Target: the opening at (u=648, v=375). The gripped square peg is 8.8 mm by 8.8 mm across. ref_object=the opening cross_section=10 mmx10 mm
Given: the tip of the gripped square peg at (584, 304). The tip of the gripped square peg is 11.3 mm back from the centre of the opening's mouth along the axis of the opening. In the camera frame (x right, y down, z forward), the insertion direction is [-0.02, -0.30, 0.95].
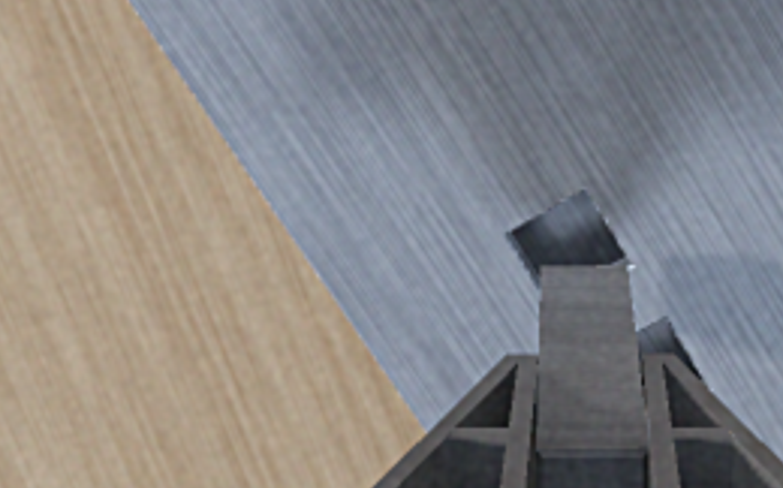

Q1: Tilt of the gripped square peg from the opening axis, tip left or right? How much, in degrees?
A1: 0°
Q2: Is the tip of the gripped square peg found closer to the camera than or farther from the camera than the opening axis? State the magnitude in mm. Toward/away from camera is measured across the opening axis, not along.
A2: 14 mm closer
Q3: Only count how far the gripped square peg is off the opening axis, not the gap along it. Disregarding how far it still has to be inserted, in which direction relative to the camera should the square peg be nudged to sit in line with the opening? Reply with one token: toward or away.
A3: away
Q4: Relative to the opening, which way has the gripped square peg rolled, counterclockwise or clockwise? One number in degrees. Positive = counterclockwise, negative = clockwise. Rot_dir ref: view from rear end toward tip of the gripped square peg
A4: -30
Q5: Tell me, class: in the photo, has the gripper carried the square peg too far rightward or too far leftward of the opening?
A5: It has carried it too far leftward.
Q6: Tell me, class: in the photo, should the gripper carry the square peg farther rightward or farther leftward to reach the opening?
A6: It should carry it farther rightward.
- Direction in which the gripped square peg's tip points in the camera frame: [-0.02, -0.30, 0.95]
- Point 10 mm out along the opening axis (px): (653, 416)
